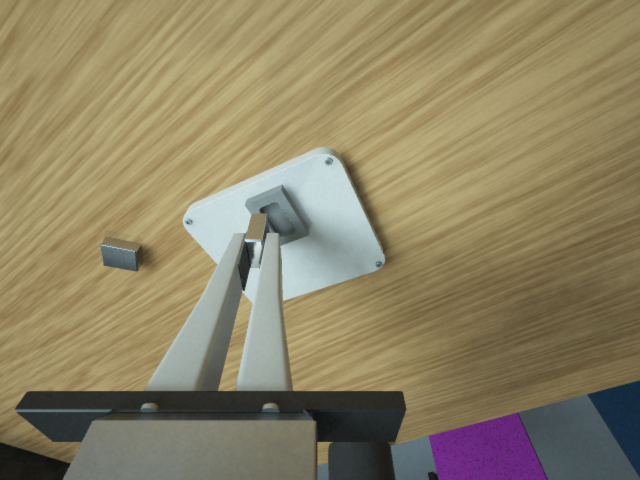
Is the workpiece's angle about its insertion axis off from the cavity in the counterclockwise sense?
No.
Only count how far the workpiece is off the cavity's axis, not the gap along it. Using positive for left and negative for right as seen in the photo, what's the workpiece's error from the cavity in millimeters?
+8 mm
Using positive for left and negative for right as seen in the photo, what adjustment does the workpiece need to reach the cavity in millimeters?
-8 mm
